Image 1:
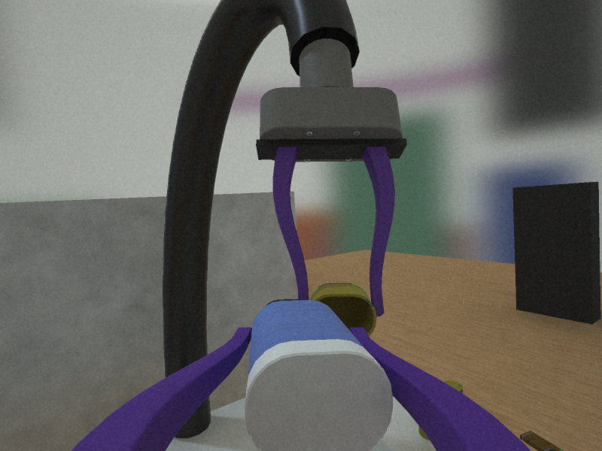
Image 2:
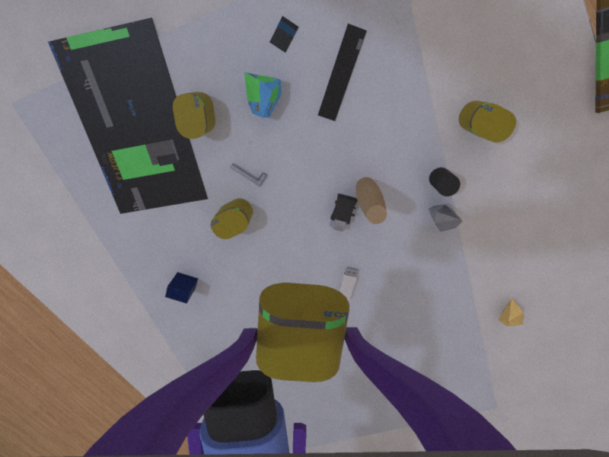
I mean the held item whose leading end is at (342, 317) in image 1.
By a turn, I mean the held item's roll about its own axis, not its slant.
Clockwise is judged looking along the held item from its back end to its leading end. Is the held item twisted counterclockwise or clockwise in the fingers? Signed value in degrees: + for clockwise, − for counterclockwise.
0
